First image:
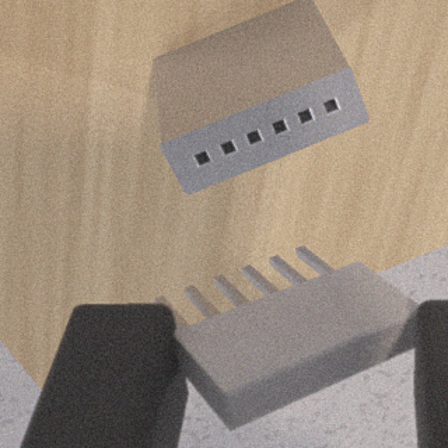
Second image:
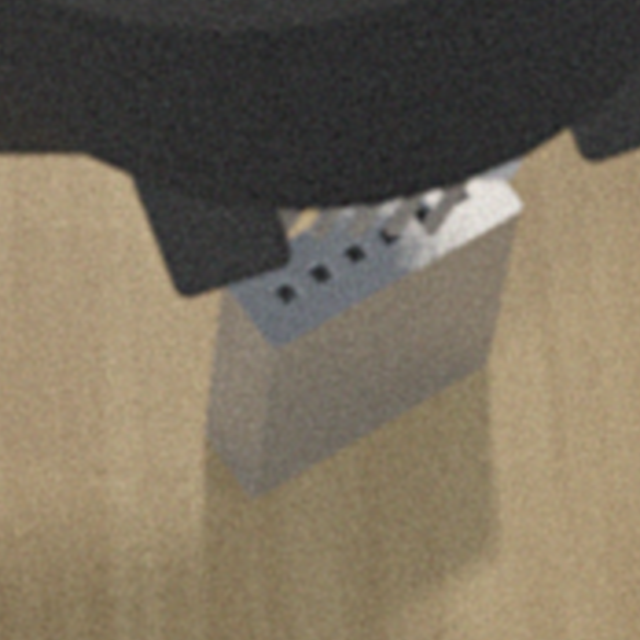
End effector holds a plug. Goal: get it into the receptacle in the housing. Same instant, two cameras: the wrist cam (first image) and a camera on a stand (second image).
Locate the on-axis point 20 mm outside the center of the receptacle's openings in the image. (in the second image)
(391, 124)
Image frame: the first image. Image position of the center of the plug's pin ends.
(232, 274)
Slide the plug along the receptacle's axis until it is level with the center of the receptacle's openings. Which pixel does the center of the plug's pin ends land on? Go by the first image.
(217, 192)
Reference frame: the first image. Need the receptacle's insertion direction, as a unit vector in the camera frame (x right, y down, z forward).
[-0.24, -0.56, 0.79]
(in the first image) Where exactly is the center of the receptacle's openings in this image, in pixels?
(267, 132)
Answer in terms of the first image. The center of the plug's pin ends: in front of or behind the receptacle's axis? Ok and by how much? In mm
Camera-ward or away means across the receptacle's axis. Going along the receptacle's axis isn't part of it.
Behind, 6.8 mm
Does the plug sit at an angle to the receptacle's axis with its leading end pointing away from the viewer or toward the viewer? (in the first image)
Away
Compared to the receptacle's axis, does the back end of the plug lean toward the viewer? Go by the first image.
Yes
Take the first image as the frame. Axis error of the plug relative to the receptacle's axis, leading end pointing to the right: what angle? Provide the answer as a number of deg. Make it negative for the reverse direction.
-21
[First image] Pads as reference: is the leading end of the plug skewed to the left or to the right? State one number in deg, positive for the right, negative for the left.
-33
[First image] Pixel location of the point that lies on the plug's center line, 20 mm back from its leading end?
(325, 360)
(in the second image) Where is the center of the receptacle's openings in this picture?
(372, 242)
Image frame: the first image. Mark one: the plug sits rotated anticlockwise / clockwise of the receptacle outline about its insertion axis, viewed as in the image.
clockwise
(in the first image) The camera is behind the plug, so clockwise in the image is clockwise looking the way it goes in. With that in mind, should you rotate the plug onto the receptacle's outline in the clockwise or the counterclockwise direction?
Rotate it in the counterclockwise direction.
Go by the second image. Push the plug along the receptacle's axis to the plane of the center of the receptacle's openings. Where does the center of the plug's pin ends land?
(319, 340)
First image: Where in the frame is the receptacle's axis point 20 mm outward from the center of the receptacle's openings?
(292, 214)
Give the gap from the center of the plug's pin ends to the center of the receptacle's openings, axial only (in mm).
18.8 mm
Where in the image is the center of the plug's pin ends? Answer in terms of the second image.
(335, 232)
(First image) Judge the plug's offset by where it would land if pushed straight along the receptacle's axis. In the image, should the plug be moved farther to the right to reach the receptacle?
Yes
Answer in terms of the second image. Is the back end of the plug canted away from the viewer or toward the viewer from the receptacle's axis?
Away
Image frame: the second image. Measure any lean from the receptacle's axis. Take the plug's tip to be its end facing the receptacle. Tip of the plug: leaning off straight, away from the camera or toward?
Toward
